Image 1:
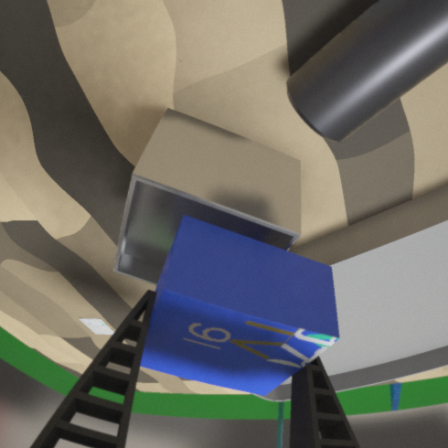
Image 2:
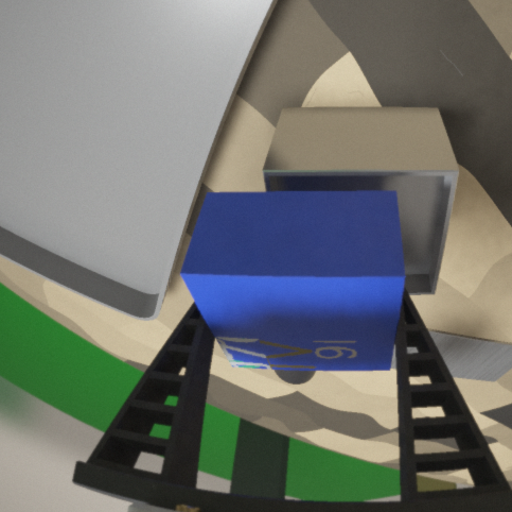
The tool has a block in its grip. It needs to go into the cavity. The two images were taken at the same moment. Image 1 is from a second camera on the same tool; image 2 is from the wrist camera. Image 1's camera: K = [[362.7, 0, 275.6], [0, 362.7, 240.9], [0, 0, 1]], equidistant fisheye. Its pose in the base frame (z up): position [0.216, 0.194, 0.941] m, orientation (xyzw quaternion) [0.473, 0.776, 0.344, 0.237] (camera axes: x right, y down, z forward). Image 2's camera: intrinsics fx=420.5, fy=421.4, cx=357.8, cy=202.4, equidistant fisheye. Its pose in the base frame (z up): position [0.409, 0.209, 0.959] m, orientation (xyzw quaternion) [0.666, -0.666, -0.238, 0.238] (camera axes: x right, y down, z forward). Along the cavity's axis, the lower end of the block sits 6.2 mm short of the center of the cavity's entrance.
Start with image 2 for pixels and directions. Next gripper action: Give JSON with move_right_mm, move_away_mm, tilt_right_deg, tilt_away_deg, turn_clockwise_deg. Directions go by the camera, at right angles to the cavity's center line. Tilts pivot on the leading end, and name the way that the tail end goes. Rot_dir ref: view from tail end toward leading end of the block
{"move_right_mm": 16.0, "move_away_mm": 0.6, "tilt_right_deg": -1, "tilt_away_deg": -5, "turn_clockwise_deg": 0}
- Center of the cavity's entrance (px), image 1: (194, 255)
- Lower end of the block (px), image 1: (232, 286)
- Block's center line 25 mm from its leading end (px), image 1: (225, 349)
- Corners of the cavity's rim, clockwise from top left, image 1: (136, 180), (294, 236), (235, 307), (117, 270)
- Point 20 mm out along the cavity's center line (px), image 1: (183, 305)
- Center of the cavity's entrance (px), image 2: (360, 242)
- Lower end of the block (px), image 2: (307, 252)
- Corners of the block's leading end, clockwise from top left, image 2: (207, 191), (396, 190), (386, 297), (244, 296)
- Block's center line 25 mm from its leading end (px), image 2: (301, 325)
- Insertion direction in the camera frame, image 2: [0.00, -0.63, 0.77]
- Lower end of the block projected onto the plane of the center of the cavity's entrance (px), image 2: (309, 238)
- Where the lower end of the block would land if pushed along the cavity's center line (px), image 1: (234, 272)
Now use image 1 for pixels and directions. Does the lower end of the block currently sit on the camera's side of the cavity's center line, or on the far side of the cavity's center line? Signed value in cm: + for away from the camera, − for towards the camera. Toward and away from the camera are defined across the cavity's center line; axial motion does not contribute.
0.52
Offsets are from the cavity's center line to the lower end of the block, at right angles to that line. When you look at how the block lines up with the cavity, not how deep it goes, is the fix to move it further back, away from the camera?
No
